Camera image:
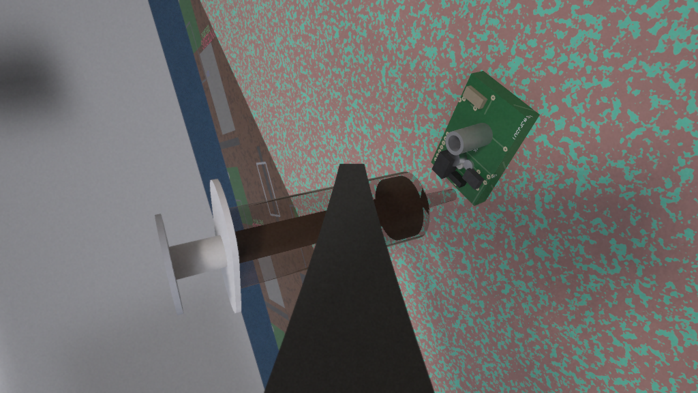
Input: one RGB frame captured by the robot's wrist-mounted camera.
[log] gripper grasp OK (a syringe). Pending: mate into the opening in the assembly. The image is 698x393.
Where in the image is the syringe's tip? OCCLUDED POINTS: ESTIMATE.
[453, 194]

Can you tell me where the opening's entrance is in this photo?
[454, 143]

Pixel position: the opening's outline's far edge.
[448, 145]

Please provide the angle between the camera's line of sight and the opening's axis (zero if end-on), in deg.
45°

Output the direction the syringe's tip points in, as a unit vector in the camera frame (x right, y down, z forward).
[0.90, -0.21, 0.38]

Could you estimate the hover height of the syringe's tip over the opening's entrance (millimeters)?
10.2 mm

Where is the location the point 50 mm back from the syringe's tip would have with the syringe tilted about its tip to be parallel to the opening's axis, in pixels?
[332, 242]

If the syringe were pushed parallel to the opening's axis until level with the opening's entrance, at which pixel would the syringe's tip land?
[473, 186]

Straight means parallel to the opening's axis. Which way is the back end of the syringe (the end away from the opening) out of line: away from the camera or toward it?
Away from the camera

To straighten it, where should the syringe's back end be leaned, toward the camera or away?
It should be leaned toward the camera.

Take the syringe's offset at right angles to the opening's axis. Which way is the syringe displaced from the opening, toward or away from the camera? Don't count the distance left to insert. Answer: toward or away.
toward

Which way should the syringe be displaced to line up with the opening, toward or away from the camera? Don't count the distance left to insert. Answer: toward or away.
away

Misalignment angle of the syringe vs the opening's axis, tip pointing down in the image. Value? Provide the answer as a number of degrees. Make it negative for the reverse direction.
6

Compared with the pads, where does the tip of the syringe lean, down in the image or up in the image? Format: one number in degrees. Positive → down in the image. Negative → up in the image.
1
